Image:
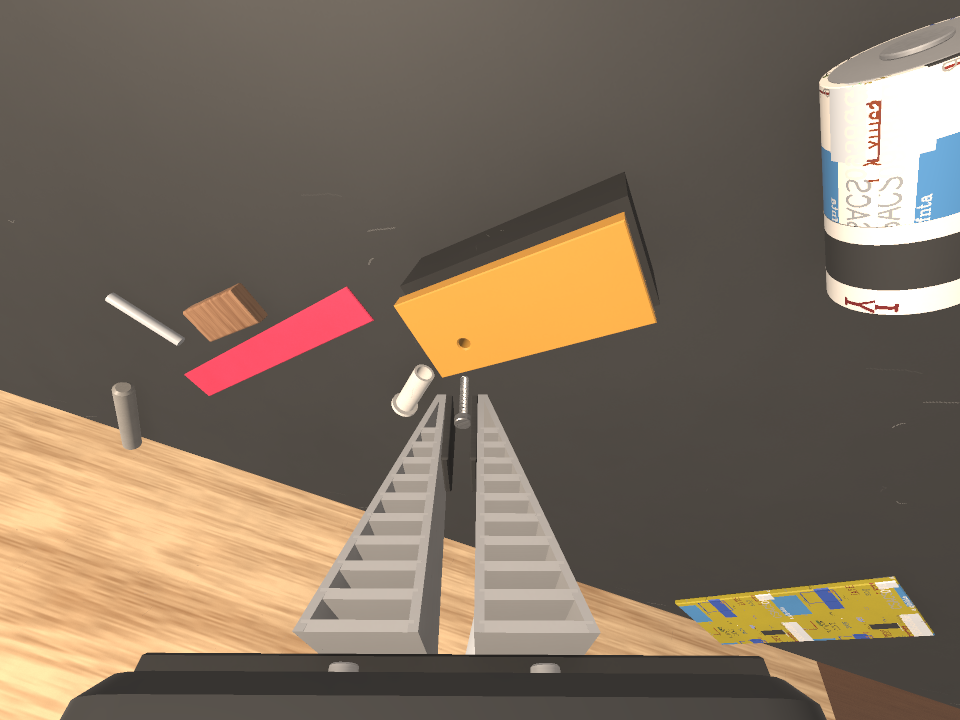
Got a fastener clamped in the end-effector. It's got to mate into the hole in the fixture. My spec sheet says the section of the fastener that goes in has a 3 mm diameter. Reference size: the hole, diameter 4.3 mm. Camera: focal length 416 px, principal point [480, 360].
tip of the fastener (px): [464, 378]
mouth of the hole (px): [464, 344]
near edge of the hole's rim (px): [465, 339]
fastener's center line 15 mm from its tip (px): [463, 411]
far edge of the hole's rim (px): [462, 348]
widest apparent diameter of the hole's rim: 12 px
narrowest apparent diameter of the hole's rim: 9 px
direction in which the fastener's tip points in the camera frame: [0.01, -0.69, 0.72]
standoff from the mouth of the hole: 7 mm
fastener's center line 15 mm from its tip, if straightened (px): [453, 408]
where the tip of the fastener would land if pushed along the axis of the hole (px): [469, 366]
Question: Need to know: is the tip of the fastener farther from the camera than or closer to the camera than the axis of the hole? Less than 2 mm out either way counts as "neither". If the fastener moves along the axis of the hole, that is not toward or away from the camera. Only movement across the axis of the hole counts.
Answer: farther
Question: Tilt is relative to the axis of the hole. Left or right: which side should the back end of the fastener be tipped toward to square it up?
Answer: Left
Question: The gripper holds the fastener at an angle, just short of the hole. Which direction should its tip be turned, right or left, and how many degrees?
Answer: Right, 13 degrees
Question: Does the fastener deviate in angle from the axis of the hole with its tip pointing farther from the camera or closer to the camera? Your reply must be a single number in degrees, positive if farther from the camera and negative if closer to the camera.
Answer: 0
